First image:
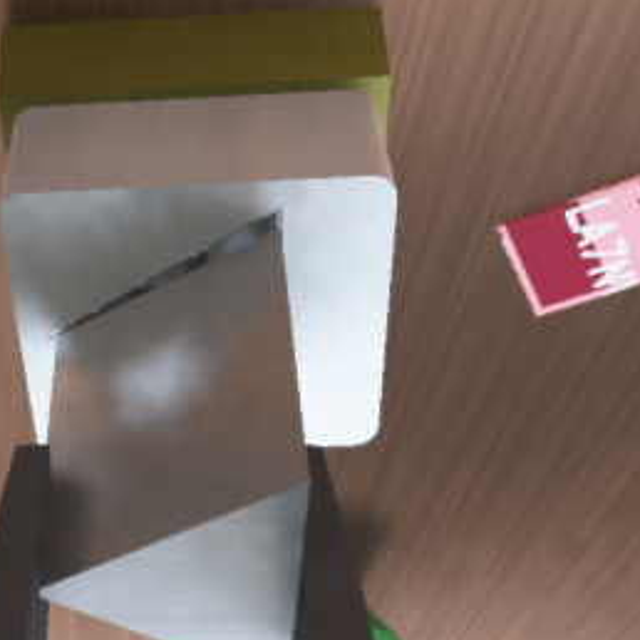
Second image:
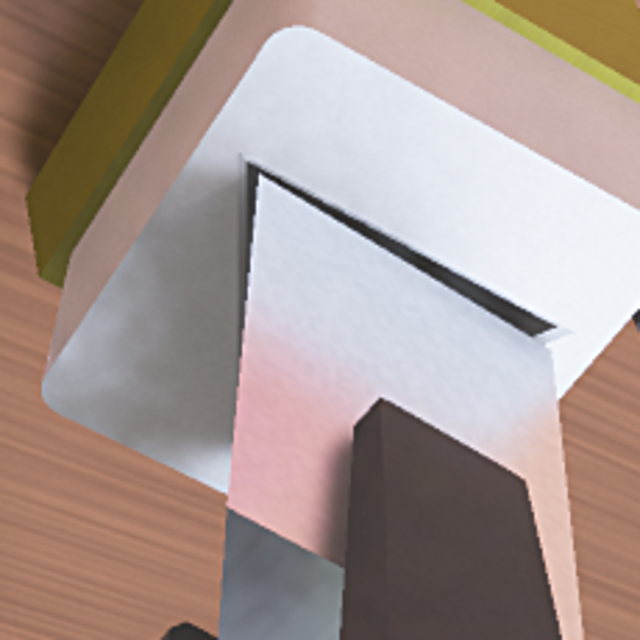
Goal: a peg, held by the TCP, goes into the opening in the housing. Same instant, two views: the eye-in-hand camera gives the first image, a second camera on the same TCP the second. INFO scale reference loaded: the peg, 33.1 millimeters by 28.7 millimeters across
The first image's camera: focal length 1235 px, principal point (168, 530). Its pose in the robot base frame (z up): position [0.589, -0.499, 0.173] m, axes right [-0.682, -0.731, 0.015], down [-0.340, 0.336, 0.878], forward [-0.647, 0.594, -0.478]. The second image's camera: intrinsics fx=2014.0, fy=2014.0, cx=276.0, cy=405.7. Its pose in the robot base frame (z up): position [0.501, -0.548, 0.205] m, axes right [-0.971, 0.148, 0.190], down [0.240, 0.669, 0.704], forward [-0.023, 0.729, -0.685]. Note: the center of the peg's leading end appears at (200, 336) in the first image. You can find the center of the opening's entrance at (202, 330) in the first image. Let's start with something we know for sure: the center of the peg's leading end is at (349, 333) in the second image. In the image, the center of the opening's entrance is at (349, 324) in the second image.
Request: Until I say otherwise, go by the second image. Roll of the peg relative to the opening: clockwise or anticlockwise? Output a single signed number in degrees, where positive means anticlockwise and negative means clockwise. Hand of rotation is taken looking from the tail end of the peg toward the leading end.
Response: -3
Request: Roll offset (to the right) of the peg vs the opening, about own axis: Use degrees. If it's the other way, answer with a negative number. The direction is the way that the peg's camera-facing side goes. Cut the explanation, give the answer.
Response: 3
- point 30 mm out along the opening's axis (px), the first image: (206, 485)
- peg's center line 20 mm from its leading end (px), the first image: (203, 436)
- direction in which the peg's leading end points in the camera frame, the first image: [0.00, -0.72, 0.70]
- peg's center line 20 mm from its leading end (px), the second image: (346, 468)
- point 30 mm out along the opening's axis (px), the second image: (344, 534)
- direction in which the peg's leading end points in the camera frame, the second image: [0.04, -0.61, 0.79]
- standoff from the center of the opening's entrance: 1.2 mm
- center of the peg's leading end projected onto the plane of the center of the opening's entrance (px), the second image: (349, 326)
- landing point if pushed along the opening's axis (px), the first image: (200, 331)
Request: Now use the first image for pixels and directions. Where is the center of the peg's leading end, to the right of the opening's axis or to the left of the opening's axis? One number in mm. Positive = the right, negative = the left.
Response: -0.2
